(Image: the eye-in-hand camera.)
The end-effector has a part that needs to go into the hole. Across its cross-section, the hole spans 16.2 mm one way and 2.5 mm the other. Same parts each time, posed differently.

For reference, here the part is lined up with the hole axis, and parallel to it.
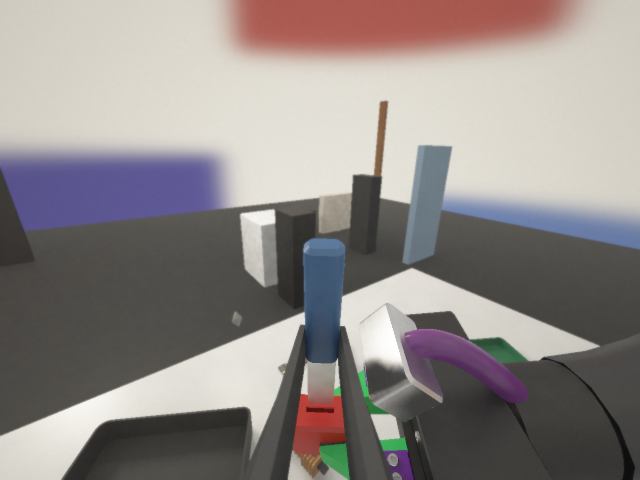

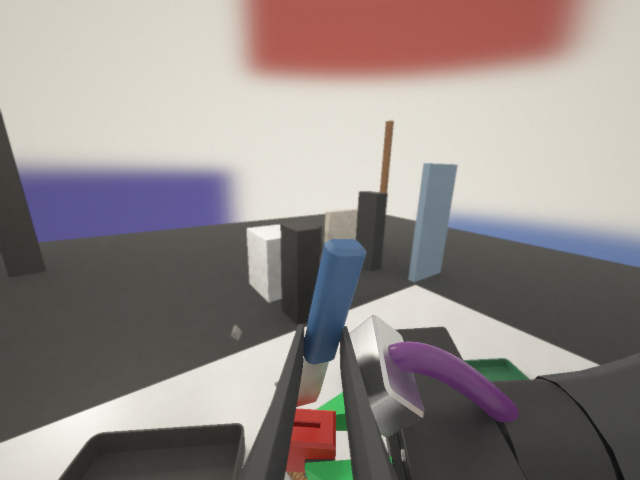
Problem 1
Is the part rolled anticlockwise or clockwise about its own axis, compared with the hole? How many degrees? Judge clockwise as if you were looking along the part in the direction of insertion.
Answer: 24° anticlockwise

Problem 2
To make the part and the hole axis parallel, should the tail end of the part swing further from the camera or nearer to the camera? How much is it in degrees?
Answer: 3° further
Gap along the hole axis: 12.6 mm

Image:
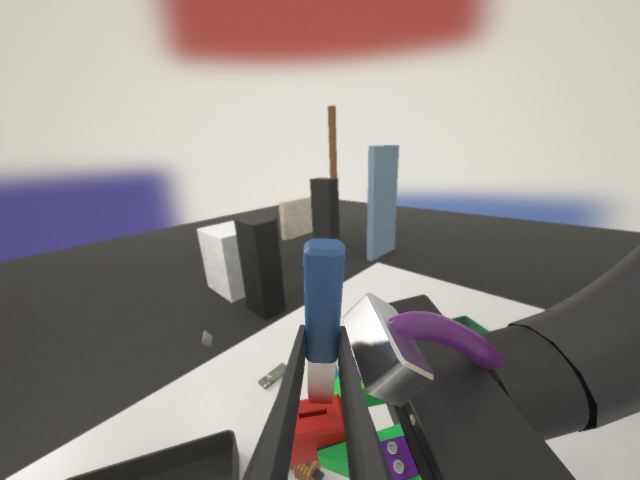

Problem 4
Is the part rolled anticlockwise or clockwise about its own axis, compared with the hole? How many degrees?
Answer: 10° clockwise

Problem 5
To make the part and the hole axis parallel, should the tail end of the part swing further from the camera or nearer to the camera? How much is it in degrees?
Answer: 1° further
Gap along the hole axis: 2.6 mm

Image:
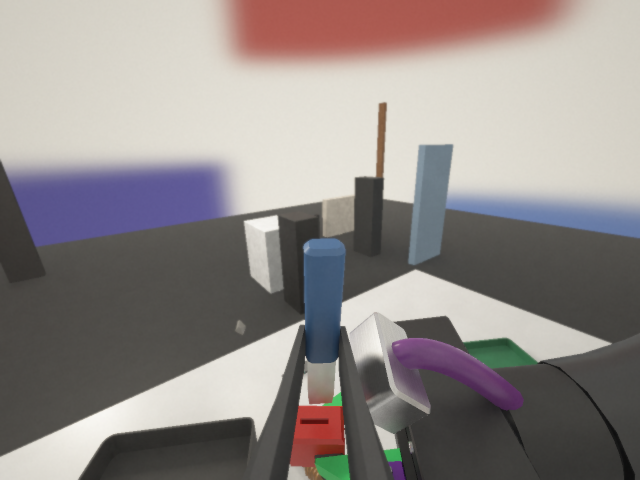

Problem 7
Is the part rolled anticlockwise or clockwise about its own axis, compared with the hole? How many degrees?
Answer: 5° anticlockwise

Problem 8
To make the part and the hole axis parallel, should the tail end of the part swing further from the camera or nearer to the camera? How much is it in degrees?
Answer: 1° further
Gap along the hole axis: 11.9 mm

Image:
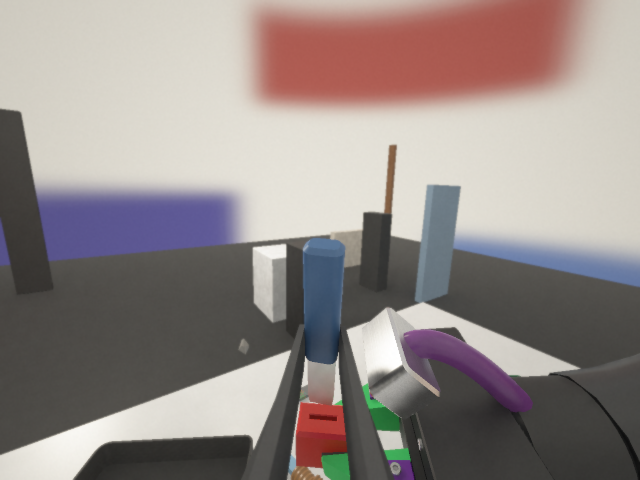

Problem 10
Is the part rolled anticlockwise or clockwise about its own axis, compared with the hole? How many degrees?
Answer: 6° clockwise

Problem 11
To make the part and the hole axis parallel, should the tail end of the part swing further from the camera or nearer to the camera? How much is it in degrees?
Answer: 8° further
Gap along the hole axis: 11.5 mm

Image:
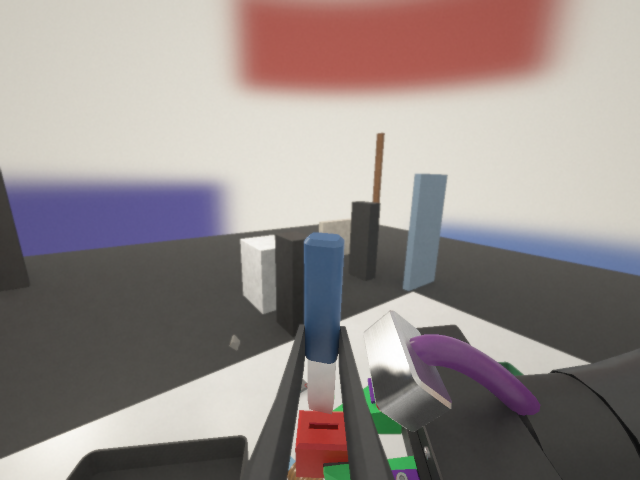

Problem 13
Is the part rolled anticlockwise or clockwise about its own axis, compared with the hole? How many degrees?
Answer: 11° clockwise

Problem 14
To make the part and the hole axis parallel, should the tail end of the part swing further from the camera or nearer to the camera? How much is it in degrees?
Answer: 0°
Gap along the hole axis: 8.3 mm

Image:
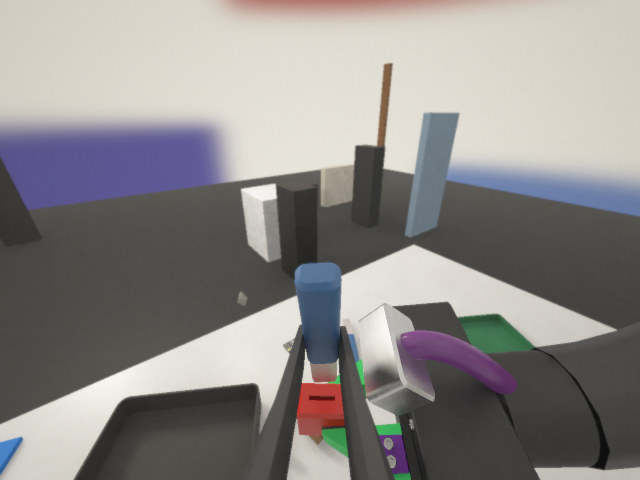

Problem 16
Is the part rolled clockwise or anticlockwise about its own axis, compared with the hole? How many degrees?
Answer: 4° anticlockwise

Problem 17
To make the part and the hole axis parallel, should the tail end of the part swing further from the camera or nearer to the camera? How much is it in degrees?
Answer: 9° further
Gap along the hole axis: 13.0 mm

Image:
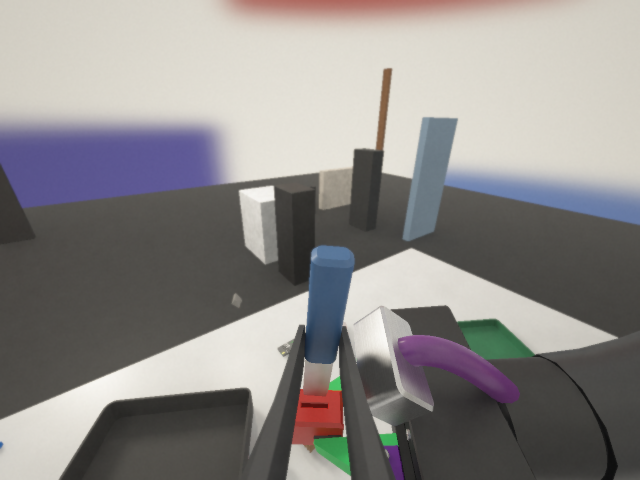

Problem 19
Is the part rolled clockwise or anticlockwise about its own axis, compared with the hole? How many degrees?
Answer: 0°

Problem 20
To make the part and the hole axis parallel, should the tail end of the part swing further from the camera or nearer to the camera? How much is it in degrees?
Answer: 0°
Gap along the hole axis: 7.7 mm
